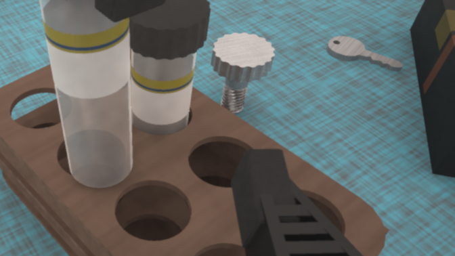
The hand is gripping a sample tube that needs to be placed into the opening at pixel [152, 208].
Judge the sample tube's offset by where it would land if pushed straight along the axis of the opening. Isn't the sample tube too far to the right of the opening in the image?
No
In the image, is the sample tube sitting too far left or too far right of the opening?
Left
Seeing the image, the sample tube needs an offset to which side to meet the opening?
The right
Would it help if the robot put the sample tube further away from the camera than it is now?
No
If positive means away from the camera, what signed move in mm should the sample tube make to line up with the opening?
-20.0 mm
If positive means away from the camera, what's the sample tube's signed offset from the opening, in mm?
+20.0 mm
